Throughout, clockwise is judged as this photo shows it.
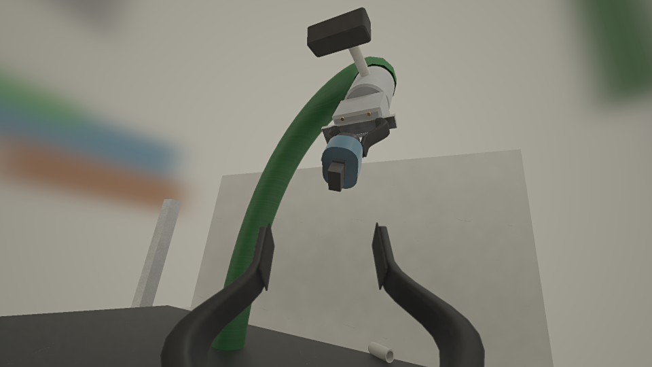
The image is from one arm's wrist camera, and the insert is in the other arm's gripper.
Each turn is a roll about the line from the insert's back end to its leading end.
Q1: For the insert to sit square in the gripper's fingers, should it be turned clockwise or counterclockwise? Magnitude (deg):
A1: counterclockwise, 18°

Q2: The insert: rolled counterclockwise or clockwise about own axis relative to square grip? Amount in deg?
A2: clockwise, 18°
